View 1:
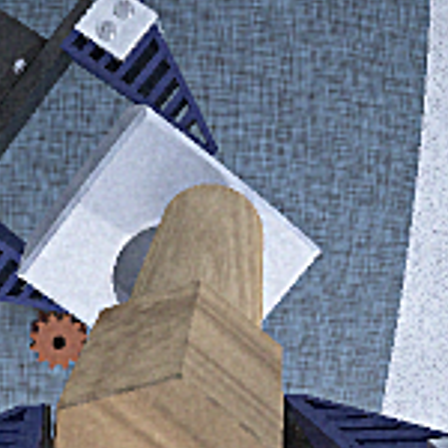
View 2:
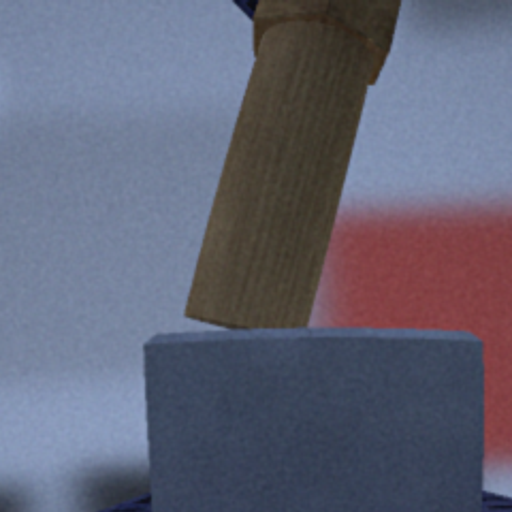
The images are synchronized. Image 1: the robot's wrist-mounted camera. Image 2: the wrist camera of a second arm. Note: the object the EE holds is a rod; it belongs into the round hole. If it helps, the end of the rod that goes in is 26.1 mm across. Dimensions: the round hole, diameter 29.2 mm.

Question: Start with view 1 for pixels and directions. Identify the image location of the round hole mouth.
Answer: (169,280)
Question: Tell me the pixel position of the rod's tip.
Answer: (211,233)
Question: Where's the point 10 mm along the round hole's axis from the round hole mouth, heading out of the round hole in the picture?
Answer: (174,290)
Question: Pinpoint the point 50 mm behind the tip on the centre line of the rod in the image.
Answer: (194,319)
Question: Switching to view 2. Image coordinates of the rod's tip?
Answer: (243,329)
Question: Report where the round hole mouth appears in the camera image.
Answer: (322,346)
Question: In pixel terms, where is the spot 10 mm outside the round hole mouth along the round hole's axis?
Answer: (320,300)
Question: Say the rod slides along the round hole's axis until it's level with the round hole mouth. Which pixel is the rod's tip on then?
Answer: (244,347)
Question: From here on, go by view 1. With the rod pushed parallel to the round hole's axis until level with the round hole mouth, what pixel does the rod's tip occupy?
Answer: (209,230)
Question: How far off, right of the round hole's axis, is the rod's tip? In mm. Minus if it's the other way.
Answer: 9.7
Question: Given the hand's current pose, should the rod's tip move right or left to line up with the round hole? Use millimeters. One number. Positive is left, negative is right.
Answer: 9.7
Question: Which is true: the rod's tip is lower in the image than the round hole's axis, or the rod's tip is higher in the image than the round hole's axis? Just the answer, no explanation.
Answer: Higher
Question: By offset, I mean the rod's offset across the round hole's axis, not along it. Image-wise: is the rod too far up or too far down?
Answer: Too far up
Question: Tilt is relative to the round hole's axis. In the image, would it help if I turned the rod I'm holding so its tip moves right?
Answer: No
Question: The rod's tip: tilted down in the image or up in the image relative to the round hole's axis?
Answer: Up
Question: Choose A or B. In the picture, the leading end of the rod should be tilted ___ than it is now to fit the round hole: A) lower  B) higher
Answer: A
